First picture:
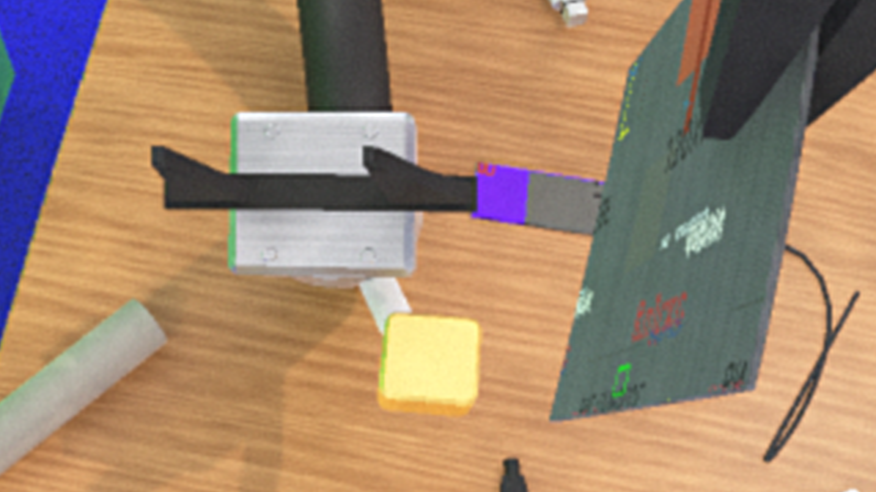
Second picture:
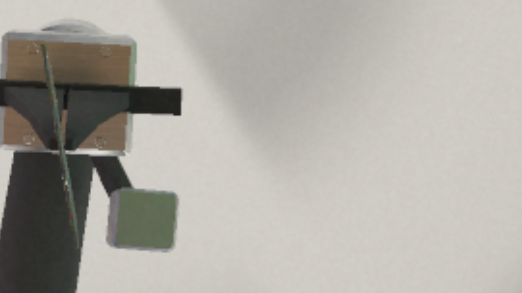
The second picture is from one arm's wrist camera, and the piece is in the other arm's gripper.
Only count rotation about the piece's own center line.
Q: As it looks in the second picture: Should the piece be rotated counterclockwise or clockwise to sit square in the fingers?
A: Clockwise
